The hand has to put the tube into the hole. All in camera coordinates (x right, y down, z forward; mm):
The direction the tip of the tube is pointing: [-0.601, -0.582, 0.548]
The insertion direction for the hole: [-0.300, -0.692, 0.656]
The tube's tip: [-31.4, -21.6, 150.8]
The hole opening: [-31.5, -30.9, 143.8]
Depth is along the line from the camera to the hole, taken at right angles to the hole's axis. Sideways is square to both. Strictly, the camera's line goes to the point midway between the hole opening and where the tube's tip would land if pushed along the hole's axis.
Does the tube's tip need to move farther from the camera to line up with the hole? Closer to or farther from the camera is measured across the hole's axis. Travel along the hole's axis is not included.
No
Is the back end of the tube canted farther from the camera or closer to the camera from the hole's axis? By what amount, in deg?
2° farther
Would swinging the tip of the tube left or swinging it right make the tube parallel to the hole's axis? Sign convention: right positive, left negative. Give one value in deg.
+19
